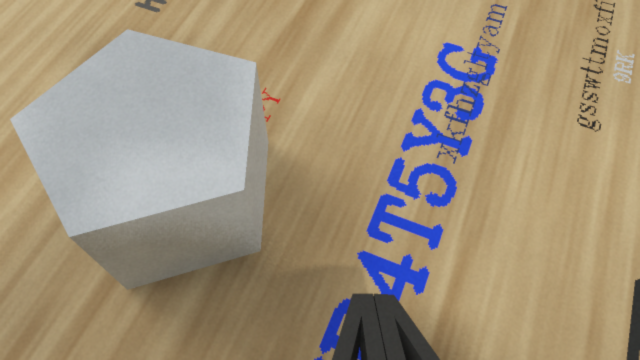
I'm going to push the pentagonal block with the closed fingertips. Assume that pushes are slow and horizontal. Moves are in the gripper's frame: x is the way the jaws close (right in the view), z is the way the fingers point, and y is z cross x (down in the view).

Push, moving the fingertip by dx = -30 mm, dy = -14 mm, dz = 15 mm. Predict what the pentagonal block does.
It slides along with almost no turn.
